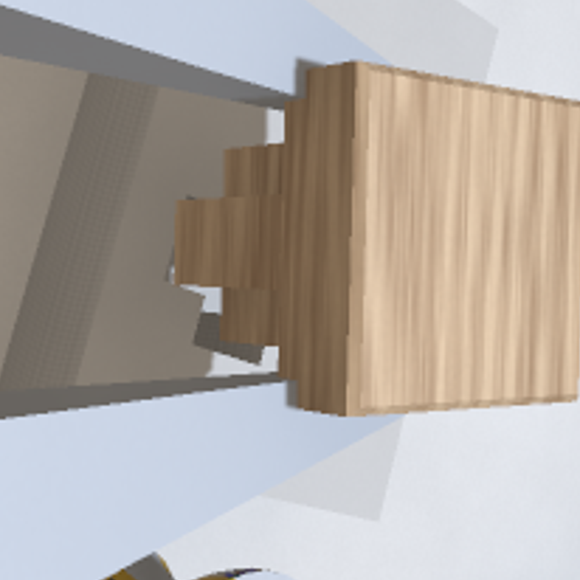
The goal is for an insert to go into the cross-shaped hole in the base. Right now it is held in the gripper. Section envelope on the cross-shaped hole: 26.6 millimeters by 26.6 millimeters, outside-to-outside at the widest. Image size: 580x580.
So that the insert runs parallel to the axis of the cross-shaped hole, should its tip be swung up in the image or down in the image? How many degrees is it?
up, 1°

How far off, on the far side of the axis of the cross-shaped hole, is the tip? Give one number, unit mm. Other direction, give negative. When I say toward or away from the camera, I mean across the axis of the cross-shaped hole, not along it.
-6.9

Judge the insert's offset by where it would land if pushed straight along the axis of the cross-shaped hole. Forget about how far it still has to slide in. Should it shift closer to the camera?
No

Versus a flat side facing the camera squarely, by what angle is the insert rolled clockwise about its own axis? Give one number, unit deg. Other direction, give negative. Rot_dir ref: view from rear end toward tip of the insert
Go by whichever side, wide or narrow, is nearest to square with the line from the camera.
2

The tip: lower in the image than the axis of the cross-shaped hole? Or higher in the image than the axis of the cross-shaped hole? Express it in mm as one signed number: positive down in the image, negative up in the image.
-2.7

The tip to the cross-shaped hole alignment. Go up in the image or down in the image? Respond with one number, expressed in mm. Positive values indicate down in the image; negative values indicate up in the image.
2.7

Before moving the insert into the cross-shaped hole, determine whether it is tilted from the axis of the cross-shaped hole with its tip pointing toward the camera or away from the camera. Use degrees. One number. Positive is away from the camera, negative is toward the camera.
2

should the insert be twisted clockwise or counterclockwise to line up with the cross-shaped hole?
clockwise

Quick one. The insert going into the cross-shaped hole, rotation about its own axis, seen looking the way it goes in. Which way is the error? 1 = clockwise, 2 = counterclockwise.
2

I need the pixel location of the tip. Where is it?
[253, 246]

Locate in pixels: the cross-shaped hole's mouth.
[250, 266]

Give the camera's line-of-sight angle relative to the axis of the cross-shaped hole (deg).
37°

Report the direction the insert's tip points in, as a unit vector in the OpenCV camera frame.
[-0.66, -0.04, 0.75]

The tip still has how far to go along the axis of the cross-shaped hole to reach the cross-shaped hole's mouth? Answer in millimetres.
9.6 mm

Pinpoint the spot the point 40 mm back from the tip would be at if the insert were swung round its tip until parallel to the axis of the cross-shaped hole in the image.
[473, 255]

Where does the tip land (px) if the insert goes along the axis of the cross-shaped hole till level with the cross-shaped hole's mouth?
[211, 245]
